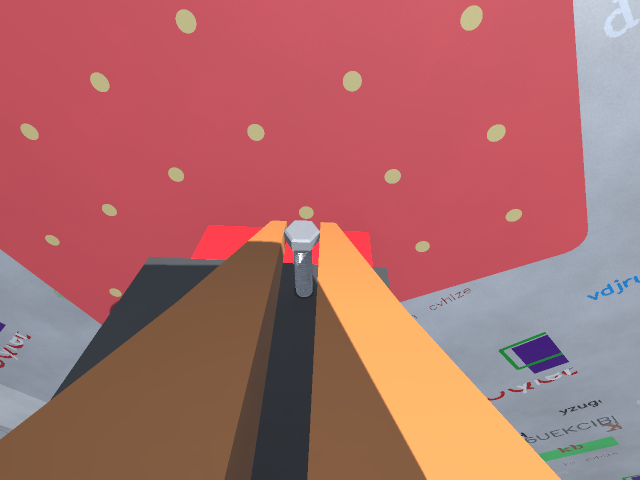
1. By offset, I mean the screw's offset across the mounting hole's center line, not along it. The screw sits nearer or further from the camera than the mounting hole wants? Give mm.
Nearer, 2 mm.
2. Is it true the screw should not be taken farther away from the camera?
No
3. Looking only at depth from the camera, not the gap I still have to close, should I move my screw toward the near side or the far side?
Toward the far side.
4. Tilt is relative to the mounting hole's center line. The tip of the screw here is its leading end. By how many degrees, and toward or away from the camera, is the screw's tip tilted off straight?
6.8 degrees, away from the camera.
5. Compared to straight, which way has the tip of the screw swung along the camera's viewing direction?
Away from the camera
